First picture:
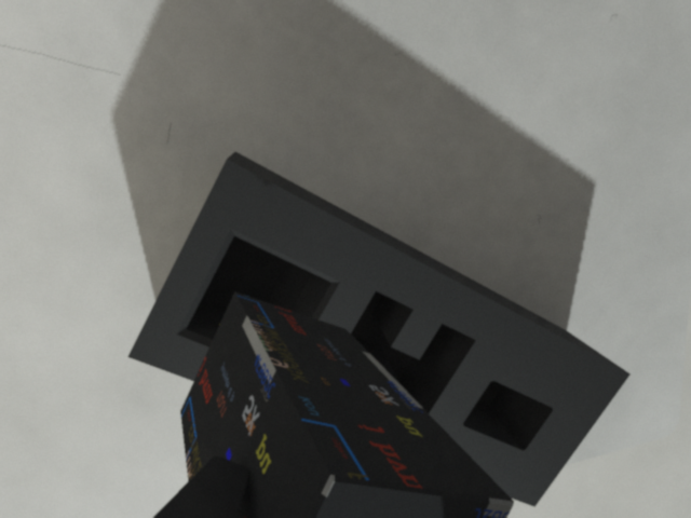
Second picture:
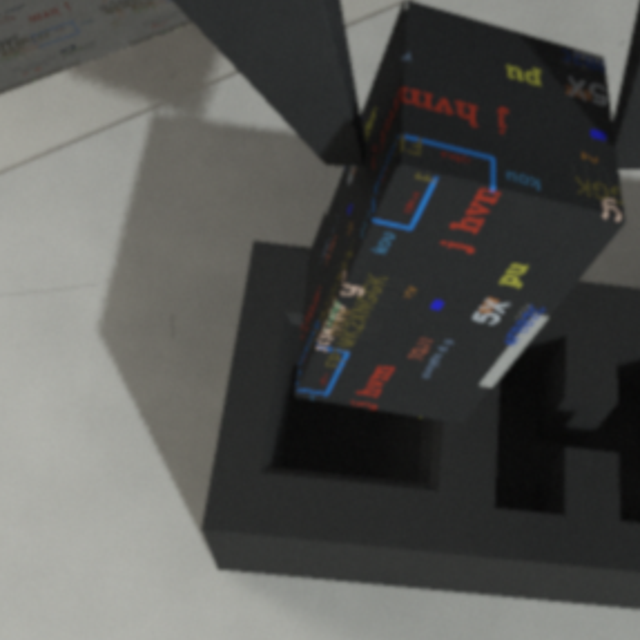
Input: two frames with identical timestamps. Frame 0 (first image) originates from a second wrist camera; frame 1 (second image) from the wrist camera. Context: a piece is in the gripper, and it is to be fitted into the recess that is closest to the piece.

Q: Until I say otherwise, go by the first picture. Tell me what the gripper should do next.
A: Tilt the piece's back end 13 degrees left, pivoting on its tip. Move the piece 2.3 mm left and 2.1 mm toward the camera. Then push it straight in.
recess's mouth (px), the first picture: (259, 307)
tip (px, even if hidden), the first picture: (267, 366)
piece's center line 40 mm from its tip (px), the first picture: (317, 468)
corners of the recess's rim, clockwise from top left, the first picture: (233, 237), (332, 284), (283, 370), (184, 331)
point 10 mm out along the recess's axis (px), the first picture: (259, 319)
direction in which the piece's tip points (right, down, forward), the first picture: [-0.40, -0.26, 0.88]
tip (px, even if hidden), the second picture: (383, 337)
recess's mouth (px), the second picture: (359, 398)
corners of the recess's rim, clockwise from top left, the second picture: (292, 320), (440, 338), (430, 481), (270, 464)
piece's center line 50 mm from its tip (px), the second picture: (472, 176)
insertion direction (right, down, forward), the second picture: [-0.12, 0.43, 0.89]
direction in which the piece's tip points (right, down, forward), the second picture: [-0.32, 0.50, 0.81]
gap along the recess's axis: 35.8 mm
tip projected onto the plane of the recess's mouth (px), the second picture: (371, 403)
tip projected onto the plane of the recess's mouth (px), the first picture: (266, 313)
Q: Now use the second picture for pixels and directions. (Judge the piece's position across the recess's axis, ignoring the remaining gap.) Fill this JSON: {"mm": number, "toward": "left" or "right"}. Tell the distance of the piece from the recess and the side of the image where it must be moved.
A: {"mm": 3.0, "toward": "left"}
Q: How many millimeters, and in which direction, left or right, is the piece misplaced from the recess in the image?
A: 3.0 mm, right
